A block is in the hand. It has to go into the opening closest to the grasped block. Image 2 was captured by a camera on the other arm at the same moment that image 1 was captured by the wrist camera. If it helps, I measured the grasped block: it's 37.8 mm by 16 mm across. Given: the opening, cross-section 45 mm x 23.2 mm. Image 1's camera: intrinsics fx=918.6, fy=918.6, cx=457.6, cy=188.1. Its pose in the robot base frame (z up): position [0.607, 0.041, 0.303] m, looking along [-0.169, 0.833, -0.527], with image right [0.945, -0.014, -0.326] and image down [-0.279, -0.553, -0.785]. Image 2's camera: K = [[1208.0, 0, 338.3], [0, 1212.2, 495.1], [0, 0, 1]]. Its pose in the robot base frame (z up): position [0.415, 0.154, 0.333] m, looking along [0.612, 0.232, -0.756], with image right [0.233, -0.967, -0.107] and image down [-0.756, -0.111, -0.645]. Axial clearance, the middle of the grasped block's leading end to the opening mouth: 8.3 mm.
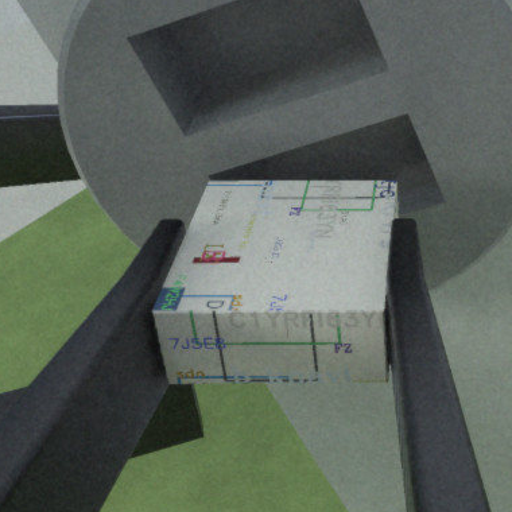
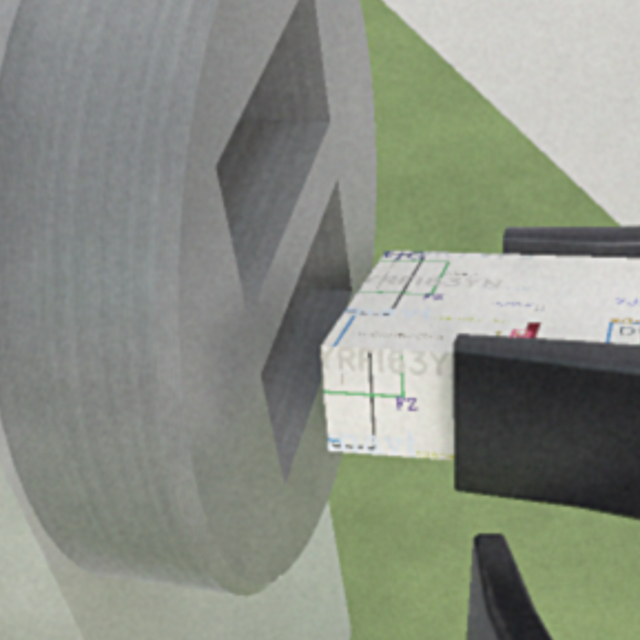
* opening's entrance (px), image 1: (328, 189)
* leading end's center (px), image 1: (306, 213)
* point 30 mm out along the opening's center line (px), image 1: (311, 278)
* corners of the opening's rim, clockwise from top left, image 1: (208, 175), (407, 113), (446, 202), (256, 257)
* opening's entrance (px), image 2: (311, 327)
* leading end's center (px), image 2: (358, 344)
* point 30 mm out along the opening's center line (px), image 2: (505, 343)
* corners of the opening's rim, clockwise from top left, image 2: (337, 177), (352, 291), (284, 486), (260, 375)
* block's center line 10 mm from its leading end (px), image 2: (422, 347)
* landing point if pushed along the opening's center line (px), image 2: (305, 339)
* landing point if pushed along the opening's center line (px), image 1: (311, 190)

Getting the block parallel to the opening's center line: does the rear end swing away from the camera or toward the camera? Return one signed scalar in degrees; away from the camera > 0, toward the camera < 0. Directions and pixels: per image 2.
1

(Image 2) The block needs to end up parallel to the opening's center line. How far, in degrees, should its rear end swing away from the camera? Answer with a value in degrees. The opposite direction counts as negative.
1

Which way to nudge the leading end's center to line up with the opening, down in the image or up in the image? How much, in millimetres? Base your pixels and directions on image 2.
up, 2 mm

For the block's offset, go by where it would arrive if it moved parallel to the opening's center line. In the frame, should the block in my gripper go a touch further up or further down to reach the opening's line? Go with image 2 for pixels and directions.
up

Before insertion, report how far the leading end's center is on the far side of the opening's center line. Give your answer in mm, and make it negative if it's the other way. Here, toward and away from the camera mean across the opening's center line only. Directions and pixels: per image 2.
-3

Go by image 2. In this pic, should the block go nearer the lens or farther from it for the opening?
Farther

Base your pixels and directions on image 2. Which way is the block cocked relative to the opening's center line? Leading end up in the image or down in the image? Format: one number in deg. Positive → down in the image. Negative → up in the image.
2

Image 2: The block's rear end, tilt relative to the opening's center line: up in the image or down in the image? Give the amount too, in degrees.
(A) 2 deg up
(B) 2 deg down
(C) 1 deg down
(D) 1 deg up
A

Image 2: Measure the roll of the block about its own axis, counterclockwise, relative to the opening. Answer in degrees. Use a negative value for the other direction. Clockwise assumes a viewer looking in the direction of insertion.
-19
